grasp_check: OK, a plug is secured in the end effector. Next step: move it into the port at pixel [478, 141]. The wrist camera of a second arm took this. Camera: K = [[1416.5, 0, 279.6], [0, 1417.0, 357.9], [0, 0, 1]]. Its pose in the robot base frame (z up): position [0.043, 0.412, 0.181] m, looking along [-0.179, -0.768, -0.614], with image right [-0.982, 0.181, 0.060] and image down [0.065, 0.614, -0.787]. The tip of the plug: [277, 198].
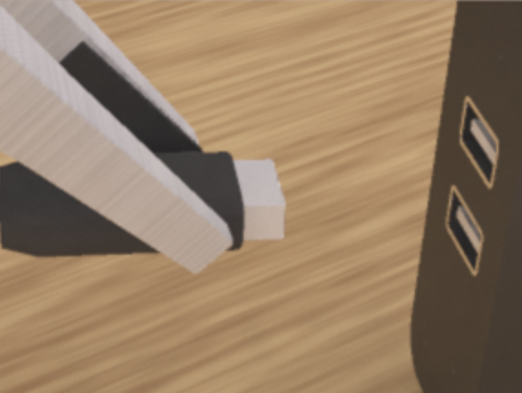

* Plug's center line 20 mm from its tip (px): [163, 202]
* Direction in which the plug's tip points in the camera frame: [0.99, -0.05, 0.16]
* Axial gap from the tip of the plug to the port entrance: 34 mm
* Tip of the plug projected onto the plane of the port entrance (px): [461, 186]
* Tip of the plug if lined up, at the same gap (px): [287, 153]
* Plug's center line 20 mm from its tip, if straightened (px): [164, 206]
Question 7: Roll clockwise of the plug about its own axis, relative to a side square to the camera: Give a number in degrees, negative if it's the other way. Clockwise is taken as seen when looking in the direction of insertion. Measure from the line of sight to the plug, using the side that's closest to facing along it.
32.4
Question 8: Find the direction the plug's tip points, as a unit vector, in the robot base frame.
[-1.00, 0.03, 0.00]
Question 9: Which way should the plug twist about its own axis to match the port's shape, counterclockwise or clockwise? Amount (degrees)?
0.4° counterclockwise
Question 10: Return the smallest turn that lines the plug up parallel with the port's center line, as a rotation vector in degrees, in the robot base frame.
[0, 0, 4]
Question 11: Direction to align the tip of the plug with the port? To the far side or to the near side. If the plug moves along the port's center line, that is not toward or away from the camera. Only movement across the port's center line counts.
Near side
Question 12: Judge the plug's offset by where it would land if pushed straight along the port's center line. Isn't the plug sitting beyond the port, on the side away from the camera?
Yes
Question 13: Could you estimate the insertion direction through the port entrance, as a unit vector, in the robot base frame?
[-1.00, -0.04, 0.00]
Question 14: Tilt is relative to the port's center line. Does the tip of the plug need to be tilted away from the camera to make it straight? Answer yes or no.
yes
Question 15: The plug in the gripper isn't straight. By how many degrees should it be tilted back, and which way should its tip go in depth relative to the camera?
3.1°, tip away from the camera
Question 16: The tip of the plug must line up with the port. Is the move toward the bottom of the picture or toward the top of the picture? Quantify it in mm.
8 mm up
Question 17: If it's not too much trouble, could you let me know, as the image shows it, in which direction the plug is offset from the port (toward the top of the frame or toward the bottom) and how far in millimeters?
Toward the bottom of the frame, 8 mm
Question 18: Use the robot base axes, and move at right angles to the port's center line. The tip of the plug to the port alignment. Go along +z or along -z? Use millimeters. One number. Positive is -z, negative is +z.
-11
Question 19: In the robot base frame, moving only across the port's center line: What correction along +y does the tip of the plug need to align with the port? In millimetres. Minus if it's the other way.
4
